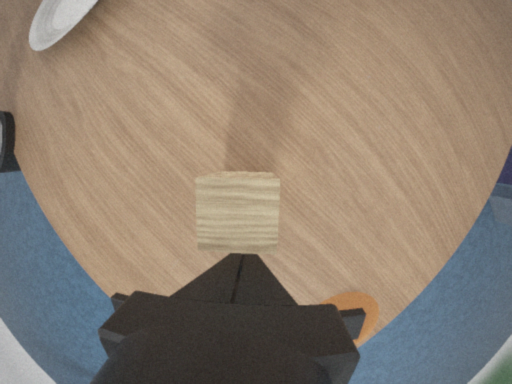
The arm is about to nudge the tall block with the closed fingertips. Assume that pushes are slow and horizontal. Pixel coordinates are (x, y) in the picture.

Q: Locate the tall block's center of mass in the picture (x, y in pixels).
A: (243, 202)
